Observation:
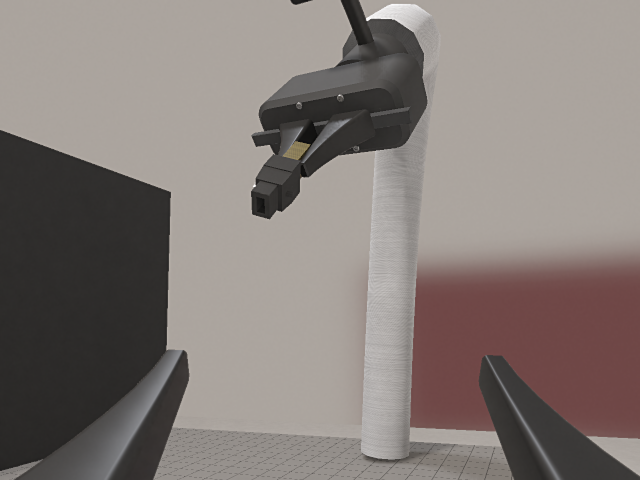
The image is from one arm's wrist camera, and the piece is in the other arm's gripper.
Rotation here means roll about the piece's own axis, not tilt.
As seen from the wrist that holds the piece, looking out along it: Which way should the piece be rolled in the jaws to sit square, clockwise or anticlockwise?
clockwise
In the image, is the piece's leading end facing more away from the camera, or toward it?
toward
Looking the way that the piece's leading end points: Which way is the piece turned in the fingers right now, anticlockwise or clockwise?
anticlockwise
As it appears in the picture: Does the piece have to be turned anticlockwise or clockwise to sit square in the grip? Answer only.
anticlockwise
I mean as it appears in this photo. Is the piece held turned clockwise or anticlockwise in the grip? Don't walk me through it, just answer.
clockwise
